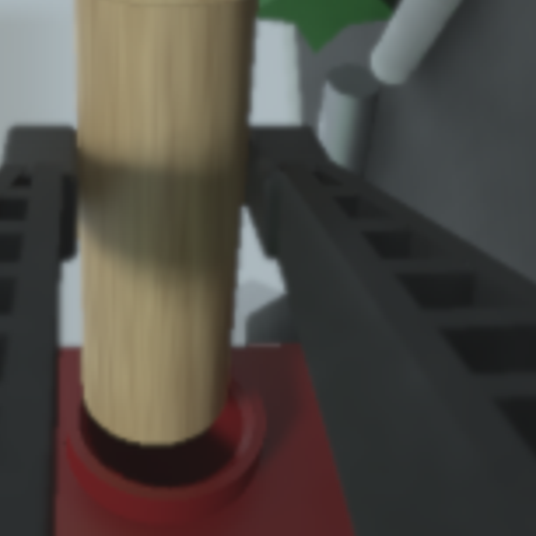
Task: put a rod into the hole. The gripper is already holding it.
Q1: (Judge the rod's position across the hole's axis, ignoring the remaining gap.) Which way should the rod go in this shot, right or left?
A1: It should go right.

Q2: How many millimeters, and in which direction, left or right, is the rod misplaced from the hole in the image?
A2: 1.8 mm, left

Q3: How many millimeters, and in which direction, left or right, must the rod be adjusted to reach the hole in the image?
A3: 1.8 mm, right

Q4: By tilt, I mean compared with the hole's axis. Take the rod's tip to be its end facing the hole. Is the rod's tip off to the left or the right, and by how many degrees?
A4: The right, 1.5°

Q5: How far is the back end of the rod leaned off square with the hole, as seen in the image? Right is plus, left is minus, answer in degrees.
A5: -1.5°

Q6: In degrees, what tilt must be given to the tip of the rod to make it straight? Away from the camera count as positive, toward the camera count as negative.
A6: +2.2°

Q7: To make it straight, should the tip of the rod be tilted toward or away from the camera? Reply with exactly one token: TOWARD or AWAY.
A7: AWAY
